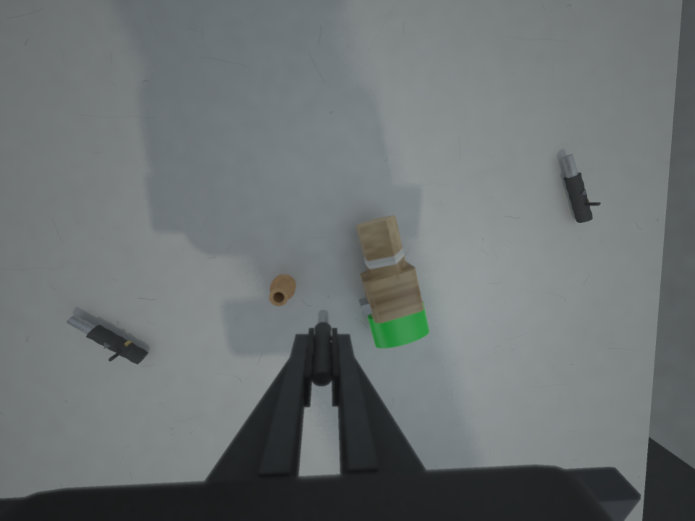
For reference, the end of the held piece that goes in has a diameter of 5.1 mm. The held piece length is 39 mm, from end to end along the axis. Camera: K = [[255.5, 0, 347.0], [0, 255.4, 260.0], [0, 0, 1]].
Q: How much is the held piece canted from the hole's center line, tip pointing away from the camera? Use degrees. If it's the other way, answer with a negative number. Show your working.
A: Tip at [323, 313]
30 mm back along its center line: [322, 360]
If it were straight, that would be at [324, 347]
The difference has a component of 14.8 px away from the camera
At about 2.45 px/mm, that's 14.8 / 2.45 = 6.0 mm
Its back end leans asin(6.0 / 30) = 12° that way, so its tip points toward the camera
Answer: -12

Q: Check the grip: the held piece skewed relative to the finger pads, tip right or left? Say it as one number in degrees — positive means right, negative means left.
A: 0

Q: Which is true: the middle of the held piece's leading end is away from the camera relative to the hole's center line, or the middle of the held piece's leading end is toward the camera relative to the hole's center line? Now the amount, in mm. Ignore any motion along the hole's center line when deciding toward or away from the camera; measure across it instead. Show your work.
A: Tip at [323, 313], hole at [278, 297]
Gap along the axis ≈ 2.4 mm
Pushed straight in, it lands at [323, 311]
Its miss has a component of 6.6 px away from the camera
Scale that way ≈ 1.94 px/mm
Offset = 6.6 / 1.94 = 3.4 mm
Answer: away, 3.4 mm
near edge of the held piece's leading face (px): [324, 309]
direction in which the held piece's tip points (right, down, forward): [-0.07, -0.40, 0.91]
